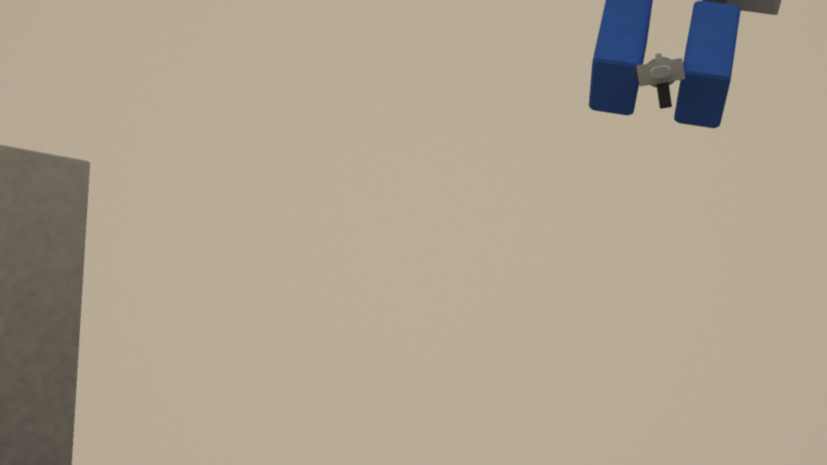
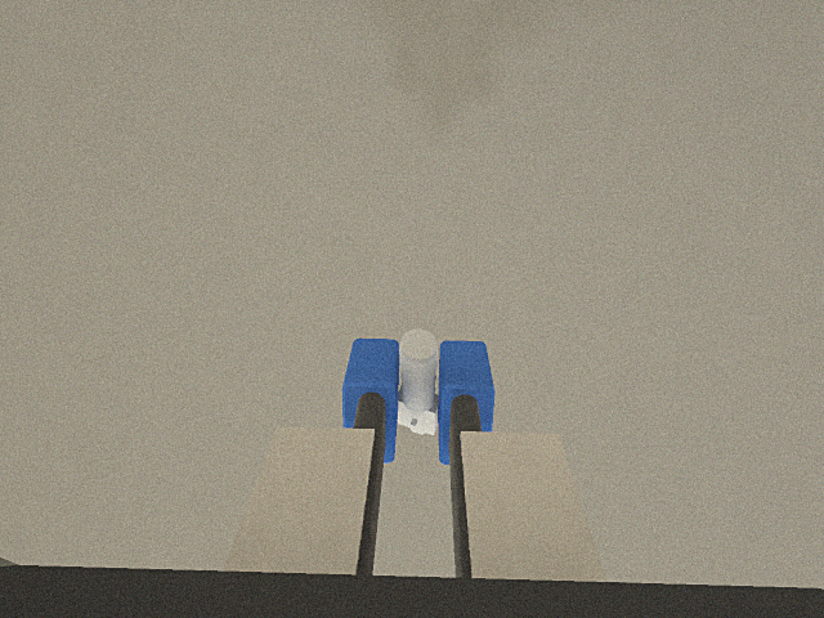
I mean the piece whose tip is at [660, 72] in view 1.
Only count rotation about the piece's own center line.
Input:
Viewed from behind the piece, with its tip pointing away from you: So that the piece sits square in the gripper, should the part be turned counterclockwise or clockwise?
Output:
Counterclockwise
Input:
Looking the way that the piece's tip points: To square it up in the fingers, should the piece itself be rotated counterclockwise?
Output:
Yes
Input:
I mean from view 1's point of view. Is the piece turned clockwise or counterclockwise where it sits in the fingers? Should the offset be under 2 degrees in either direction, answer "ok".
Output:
Counterclockwise
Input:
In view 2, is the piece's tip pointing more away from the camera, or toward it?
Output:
Away
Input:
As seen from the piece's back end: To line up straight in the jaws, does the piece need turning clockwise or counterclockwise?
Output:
Counterclockwise
